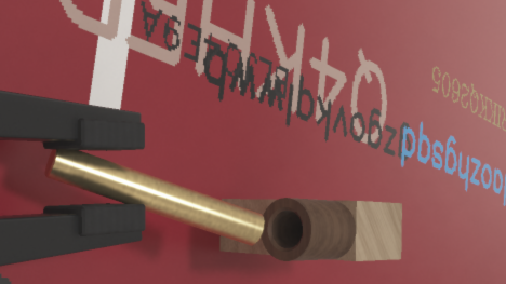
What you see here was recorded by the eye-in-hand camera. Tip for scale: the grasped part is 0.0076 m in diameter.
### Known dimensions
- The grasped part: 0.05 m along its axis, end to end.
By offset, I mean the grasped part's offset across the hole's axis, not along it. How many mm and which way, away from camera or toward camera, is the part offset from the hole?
1 mm toward the camera.
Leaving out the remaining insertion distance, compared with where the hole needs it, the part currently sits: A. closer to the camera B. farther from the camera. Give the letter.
A
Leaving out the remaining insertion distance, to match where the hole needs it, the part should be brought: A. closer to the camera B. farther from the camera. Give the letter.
B
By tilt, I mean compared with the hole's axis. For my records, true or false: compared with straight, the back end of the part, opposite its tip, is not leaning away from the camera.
False
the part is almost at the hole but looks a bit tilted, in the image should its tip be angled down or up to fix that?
its tip should be angled up.
